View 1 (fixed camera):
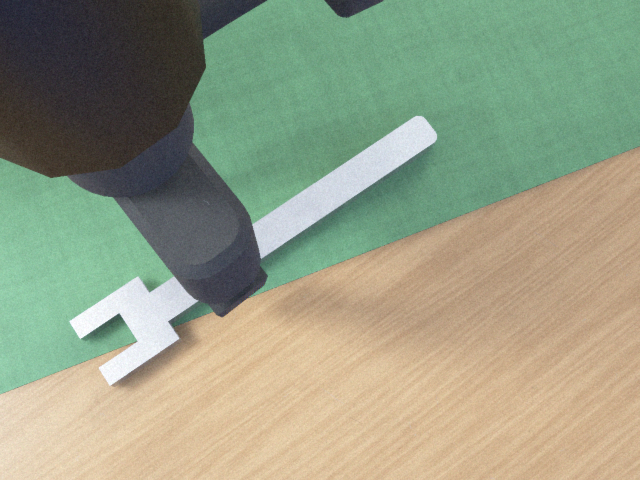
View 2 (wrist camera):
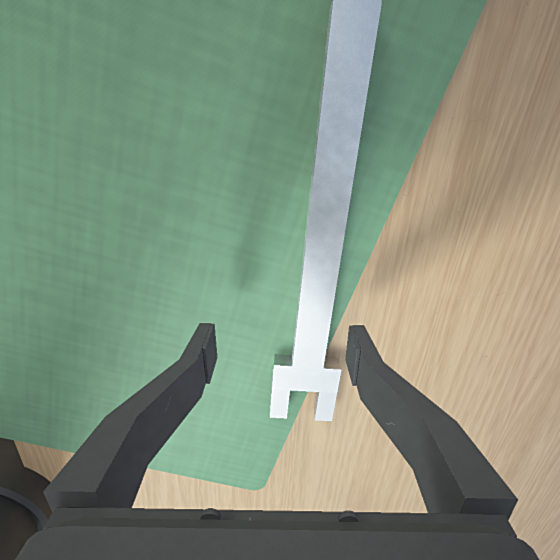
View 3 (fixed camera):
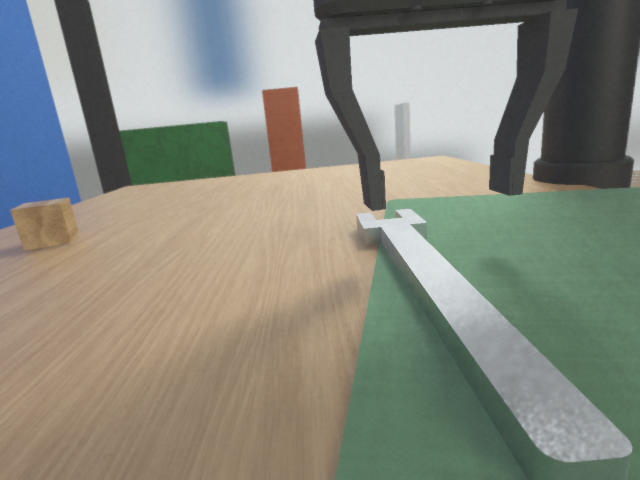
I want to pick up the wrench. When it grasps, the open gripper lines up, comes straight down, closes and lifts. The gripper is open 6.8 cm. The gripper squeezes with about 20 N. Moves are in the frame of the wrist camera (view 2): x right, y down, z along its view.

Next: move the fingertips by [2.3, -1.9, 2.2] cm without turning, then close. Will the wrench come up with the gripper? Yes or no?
Yes

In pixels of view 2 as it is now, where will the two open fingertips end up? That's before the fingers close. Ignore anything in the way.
[262, 301] and [378, 303]
